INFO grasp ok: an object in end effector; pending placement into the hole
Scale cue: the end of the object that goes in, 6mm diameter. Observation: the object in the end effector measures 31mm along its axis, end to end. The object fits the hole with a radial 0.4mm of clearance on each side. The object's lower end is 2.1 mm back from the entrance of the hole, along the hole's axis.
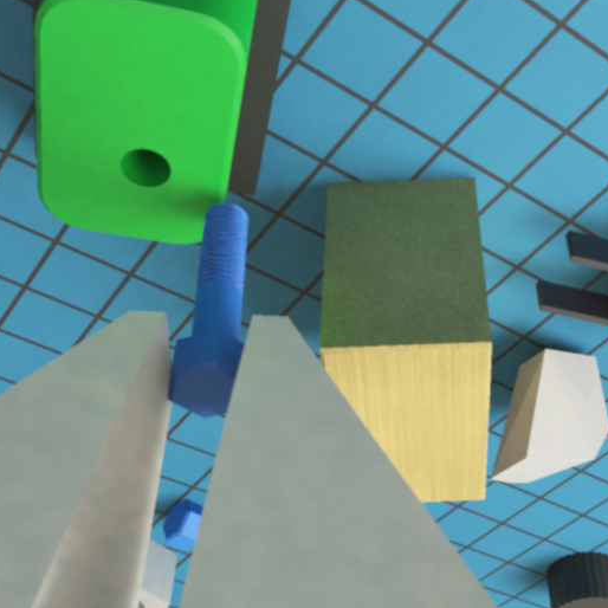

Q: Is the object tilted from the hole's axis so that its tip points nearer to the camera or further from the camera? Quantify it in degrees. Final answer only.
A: further, 2°

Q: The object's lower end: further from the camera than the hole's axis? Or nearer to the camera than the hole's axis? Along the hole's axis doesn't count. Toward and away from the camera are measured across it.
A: further

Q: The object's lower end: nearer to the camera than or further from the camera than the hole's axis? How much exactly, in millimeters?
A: further, 3.9 mm

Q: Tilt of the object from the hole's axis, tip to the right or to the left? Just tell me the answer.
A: left

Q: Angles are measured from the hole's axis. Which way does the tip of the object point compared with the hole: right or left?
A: Left

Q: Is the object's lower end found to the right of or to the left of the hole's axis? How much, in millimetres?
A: right, 11.8 mm

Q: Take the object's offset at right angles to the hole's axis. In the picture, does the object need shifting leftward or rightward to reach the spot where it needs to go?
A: It needs shifting leftward.

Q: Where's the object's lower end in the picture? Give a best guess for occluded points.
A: (226,217)

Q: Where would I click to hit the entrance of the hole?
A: (145,168)

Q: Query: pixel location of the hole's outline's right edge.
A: (170,173)

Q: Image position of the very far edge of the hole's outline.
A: (142,186)

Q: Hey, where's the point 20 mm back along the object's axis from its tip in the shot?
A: (216,322)

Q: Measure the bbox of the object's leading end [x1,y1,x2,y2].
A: [205, 202, 247, 233]

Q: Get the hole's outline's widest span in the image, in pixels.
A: 52 px

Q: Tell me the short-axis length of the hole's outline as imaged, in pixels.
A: 37 px

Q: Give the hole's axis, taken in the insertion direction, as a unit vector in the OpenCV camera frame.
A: [-0.04, -0.72, 0.69]

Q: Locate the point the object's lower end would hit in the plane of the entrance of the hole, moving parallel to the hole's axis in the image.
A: (228,207)

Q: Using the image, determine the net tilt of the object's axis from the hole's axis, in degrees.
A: 3°
